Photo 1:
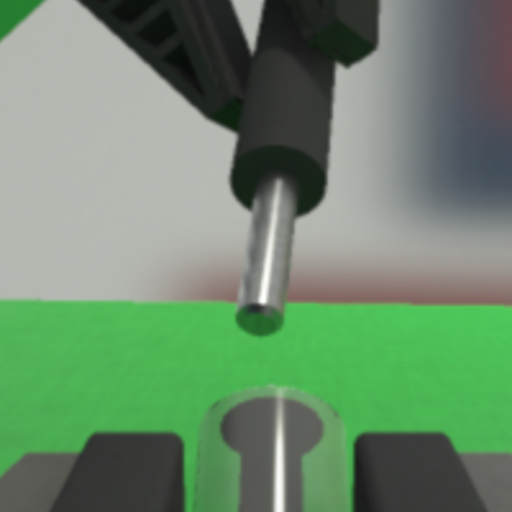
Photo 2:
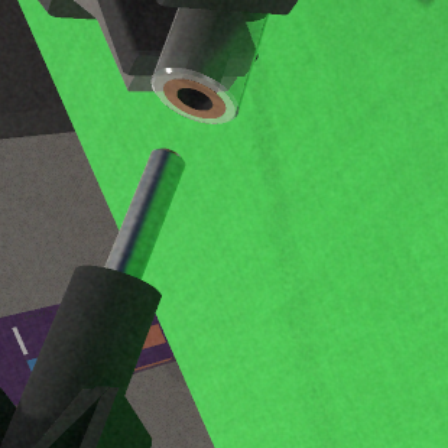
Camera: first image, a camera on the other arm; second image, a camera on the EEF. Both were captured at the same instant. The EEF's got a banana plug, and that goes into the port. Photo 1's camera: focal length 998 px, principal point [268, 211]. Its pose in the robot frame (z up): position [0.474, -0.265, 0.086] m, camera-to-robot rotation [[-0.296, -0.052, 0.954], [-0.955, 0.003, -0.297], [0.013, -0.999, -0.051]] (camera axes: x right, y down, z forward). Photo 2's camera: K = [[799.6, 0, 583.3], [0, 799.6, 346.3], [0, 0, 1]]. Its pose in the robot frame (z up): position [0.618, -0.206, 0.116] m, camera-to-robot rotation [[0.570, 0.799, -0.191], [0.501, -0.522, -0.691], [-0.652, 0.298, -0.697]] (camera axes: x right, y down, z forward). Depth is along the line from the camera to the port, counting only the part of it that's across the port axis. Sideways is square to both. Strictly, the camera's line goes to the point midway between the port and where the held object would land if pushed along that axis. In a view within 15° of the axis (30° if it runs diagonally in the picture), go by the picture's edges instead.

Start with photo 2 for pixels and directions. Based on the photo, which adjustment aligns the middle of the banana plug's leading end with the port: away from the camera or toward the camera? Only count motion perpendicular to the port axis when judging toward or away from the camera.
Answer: away

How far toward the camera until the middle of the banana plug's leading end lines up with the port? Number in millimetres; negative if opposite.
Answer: -1.2

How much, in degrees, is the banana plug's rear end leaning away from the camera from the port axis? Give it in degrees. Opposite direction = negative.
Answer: +4

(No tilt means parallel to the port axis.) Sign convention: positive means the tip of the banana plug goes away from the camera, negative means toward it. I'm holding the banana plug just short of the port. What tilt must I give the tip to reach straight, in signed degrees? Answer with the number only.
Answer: 4

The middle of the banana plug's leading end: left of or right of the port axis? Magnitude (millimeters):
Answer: left, 0.6 mm

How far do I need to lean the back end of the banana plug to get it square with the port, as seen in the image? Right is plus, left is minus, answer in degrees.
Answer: 2°

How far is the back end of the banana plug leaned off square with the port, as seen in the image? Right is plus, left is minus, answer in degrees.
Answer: -2°

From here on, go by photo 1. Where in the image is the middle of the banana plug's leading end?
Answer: [258, 325]

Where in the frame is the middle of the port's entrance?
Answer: [271, 430]

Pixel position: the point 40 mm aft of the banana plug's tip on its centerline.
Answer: [294, 57]

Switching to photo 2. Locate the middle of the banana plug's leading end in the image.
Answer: [170, 154]

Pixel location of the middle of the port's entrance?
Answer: [195, 99]

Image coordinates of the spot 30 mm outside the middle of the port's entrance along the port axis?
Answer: [124, 303]

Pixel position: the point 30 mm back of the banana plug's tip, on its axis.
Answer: [80, 380]

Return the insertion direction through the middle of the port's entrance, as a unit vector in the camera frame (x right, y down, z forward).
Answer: [0.08, -0.91, 0.40]

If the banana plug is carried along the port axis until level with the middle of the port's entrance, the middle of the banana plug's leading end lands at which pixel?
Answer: [192, 92]

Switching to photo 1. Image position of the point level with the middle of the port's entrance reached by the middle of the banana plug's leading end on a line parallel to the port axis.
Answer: [256, 423]

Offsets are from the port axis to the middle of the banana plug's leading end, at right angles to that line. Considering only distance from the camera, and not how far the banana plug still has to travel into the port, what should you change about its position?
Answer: Move it farther from the camera

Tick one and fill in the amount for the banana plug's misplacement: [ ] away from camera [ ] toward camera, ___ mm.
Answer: Toward camera, 0.7 mm
